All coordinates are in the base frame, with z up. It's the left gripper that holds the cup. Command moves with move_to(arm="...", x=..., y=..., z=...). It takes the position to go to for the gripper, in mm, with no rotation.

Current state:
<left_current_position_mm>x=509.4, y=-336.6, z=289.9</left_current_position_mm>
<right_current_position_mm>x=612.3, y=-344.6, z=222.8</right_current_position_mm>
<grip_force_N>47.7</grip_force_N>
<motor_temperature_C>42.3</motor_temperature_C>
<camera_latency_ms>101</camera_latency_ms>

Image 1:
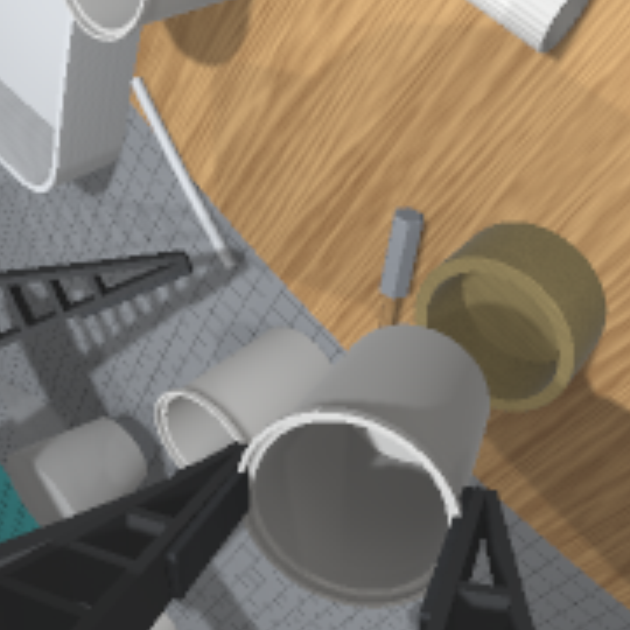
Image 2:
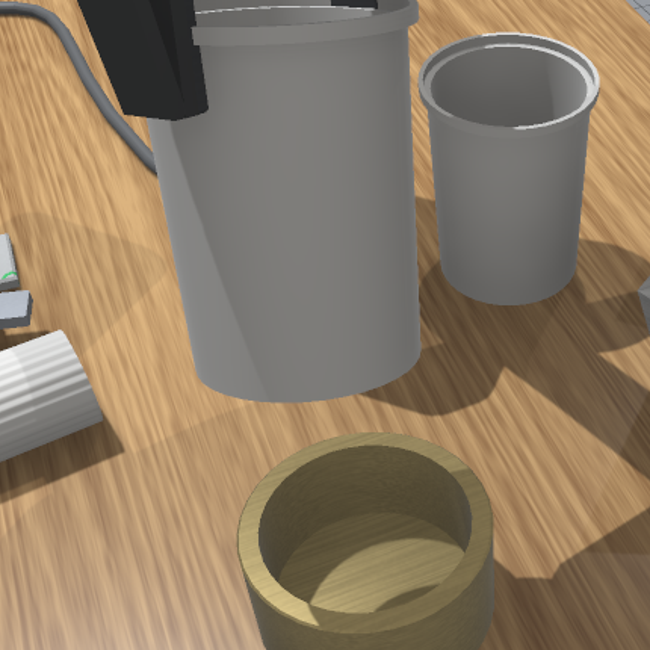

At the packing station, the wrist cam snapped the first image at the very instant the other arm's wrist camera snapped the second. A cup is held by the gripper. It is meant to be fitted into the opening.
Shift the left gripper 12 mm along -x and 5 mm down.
move_to(arm="left", x=497.4, y=-336.6, z=284.9)
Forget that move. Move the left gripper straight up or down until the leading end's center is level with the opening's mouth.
move_to(arm="left", x=509.4, y=-336.6, z=253.2)
